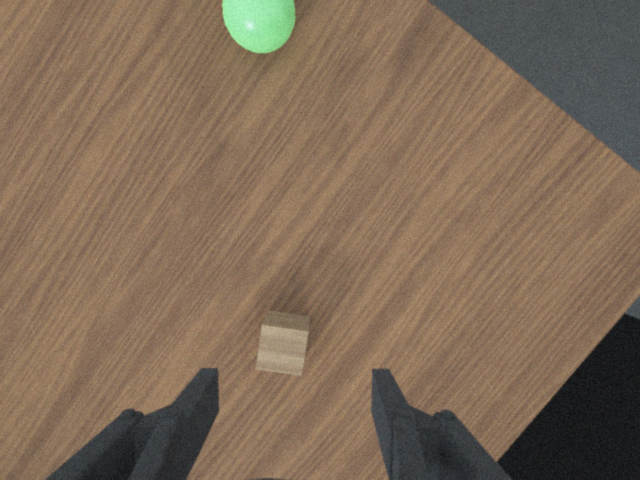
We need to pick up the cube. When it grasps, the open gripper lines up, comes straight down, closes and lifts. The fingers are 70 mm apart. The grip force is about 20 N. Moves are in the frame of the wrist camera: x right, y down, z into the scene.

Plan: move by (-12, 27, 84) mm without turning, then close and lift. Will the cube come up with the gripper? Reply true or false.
false
